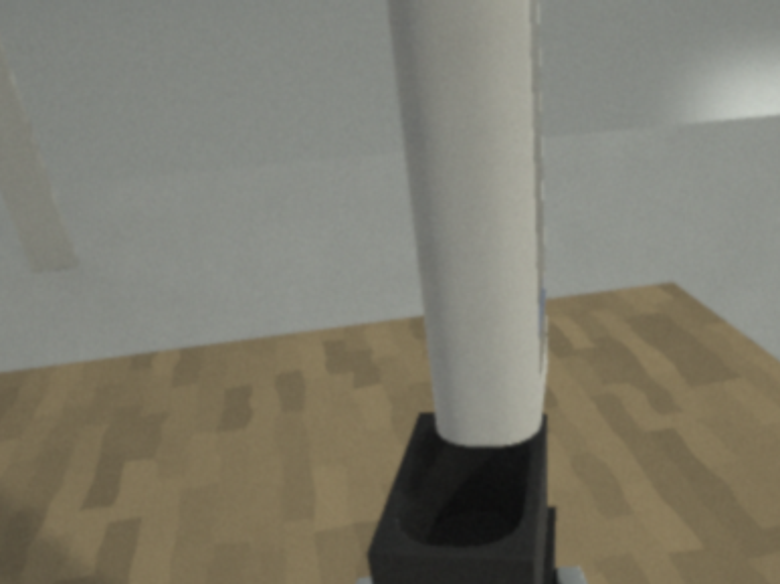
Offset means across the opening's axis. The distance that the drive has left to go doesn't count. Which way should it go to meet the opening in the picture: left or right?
Left
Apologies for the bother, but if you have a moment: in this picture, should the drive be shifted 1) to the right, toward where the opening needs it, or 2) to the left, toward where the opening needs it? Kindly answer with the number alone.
2
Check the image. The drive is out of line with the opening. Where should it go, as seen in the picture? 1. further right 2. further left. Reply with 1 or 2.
2
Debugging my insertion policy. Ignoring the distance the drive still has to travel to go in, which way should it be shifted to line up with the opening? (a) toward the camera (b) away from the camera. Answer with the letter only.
a
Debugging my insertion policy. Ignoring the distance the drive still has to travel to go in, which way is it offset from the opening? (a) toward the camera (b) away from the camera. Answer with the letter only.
b
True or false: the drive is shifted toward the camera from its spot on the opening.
False
